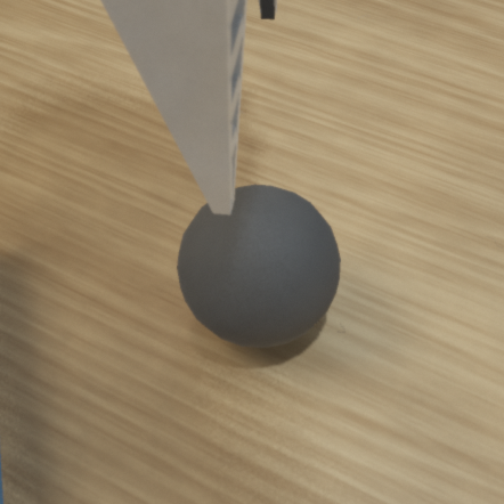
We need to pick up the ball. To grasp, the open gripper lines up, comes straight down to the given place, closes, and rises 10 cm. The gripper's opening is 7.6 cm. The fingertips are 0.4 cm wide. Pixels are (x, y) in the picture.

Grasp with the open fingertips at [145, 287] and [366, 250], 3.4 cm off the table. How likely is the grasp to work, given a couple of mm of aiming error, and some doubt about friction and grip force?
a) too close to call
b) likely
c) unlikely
b
